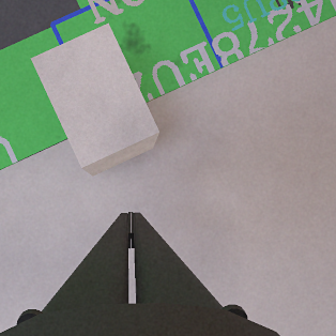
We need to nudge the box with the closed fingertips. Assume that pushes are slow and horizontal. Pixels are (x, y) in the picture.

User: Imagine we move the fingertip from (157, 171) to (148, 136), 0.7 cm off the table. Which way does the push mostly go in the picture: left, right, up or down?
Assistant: up

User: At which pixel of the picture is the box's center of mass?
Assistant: (99, 109)

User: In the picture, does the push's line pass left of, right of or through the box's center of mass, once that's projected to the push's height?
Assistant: Right of it

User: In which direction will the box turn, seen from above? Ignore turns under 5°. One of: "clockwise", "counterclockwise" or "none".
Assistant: counterclockwise
